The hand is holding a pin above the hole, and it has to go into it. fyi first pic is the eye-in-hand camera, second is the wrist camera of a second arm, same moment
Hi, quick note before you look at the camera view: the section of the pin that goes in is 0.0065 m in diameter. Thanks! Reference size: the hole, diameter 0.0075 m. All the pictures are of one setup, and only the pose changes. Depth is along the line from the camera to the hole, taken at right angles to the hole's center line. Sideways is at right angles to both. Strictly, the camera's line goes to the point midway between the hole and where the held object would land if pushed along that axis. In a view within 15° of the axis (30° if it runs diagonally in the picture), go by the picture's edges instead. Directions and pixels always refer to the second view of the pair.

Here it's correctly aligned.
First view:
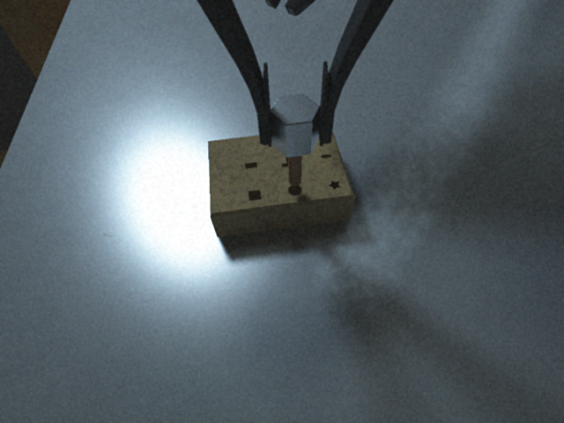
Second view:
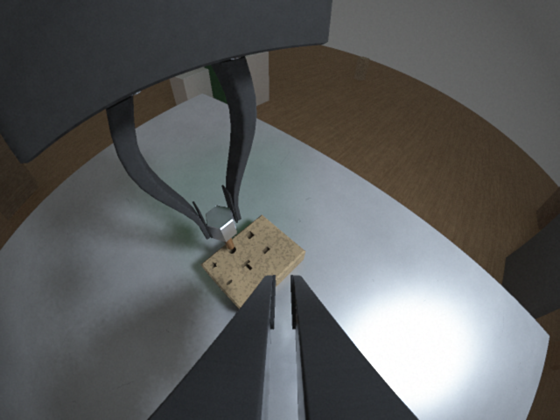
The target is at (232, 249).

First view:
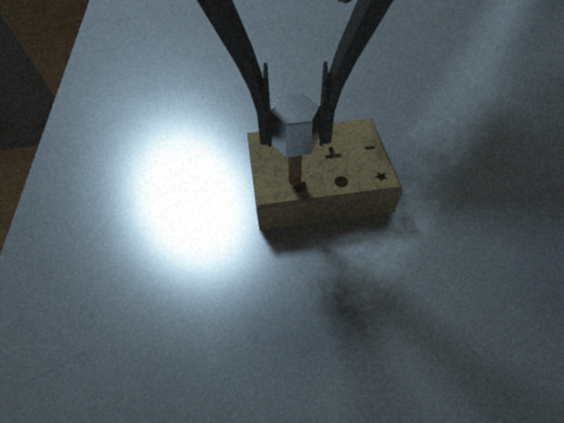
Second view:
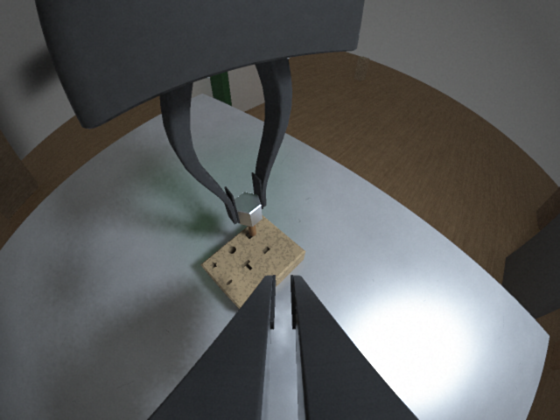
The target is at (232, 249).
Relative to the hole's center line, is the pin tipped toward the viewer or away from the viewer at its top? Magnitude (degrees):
0°
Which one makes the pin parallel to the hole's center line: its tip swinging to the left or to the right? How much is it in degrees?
0°
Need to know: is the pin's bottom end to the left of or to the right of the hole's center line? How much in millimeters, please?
right, 22 mm
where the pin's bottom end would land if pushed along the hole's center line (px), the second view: (253, 234)
